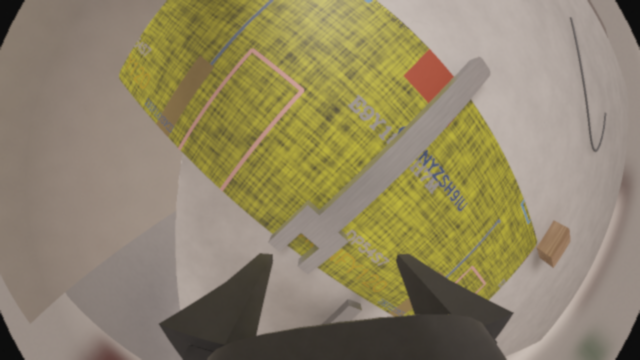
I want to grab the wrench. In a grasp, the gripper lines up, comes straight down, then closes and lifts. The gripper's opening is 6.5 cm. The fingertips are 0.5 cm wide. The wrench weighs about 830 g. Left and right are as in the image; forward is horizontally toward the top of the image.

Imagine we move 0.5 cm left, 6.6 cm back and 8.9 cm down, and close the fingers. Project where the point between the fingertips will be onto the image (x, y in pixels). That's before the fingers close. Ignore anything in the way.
(322, 263)

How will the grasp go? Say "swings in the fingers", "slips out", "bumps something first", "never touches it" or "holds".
swings in the fingers

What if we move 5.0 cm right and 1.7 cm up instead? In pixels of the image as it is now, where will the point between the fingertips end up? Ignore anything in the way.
(439, 271)

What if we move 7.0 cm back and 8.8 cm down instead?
(327, 266)

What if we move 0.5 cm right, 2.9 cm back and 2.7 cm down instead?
(338, 270)

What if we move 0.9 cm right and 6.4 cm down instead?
(341, 212)
